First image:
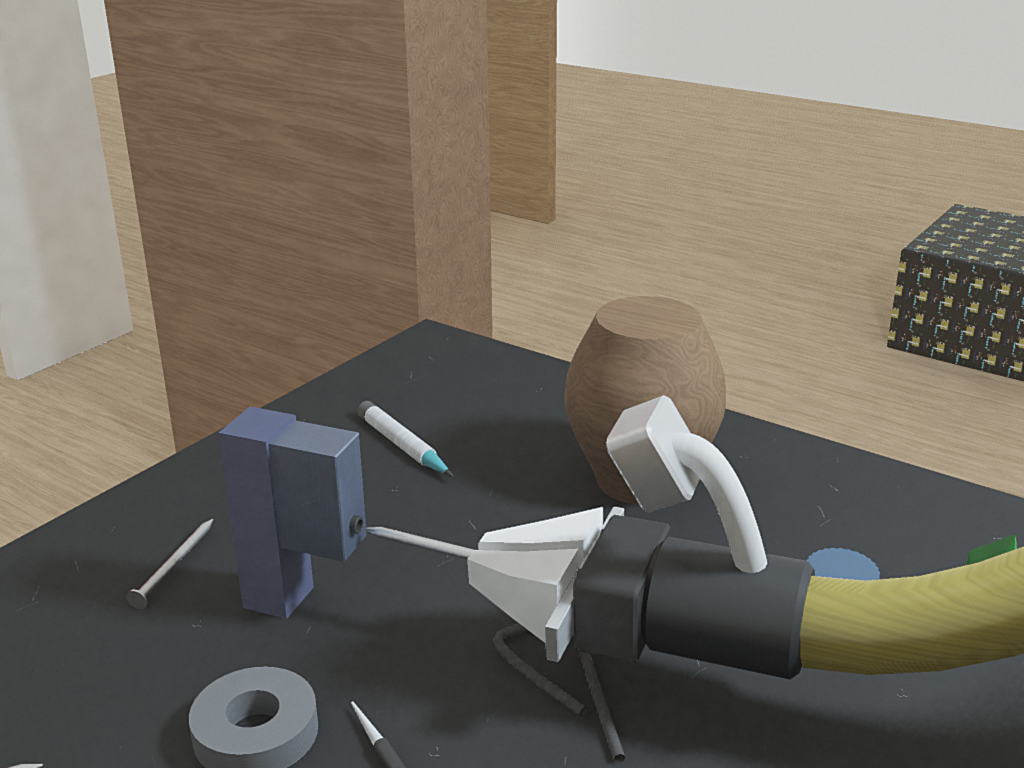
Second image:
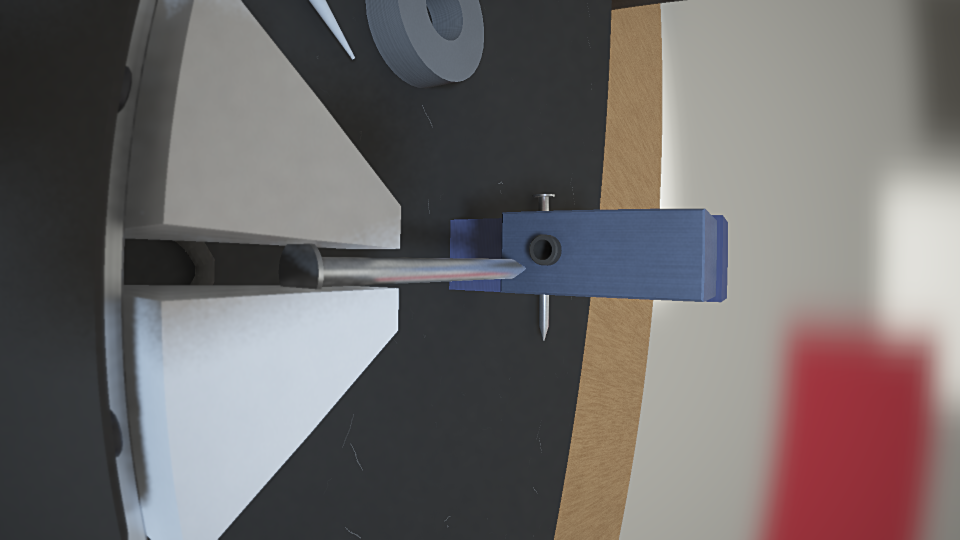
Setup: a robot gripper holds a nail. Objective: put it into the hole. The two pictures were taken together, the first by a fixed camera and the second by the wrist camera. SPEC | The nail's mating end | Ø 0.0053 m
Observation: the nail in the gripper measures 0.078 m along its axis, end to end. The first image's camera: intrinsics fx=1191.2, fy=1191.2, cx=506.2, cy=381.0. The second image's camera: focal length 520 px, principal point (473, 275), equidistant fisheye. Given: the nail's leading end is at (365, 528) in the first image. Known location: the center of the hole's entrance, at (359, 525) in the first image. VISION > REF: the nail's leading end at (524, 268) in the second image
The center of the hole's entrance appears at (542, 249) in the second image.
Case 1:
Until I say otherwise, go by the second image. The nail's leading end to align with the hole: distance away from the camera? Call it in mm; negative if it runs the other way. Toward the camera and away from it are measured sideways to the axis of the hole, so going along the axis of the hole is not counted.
-5.3

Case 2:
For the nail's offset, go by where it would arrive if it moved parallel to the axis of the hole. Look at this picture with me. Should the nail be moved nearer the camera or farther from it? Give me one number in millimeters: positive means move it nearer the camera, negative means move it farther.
+5.3 mm

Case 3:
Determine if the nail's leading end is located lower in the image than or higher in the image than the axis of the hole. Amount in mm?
5.6 mm lower

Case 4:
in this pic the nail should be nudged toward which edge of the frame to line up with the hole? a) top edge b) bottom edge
a

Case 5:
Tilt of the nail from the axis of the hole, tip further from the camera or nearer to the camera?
Nearer

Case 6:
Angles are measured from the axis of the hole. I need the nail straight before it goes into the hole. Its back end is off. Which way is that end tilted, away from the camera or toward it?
Away from the camera.
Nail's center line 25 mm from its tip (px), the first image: (411, 539)
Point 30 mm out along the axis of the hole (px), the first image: (414, 537)
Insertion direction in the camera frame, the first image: [-0.93, -0.16, 0.32]
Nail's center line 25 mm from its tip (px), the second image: (475, 269)
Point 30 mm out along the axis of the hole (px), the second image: (489, 245)
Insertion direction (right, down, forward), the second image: [0.53, -0.01, 0.85]
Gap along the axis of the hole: 0.2 mm
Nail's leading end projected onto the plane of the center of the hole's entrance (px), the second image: (524, 268)
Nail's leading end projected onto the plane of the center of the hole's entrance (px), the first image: (365, 528)
